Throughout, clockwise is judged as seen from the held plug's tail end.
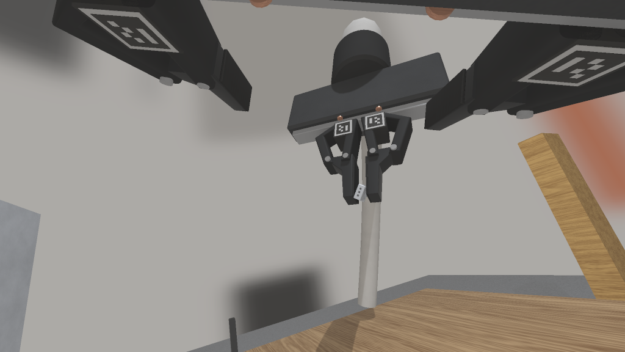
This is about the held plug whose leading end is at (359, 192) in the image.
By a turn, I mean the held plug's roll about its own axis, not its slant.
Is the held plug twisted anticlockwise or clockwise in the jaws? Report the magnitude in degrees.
27.6° anticlockwise
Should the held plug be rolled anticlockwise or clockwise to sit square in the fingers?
Clockwise
